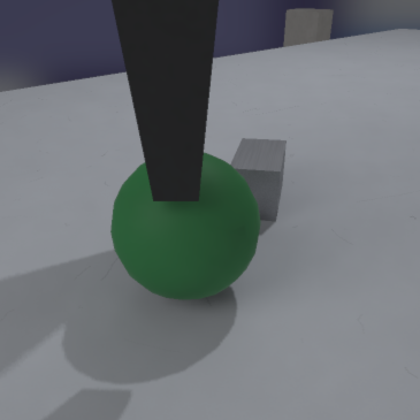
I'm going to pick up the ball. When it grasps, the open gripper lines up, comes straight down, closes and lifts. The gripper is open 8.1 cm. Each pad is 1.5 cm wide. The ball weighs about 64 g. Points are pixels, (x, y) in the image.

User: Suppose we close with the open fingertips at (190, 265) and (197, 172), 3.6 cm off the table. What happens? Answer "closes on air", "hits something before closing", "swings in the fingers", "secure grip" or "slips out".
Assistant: secure grip
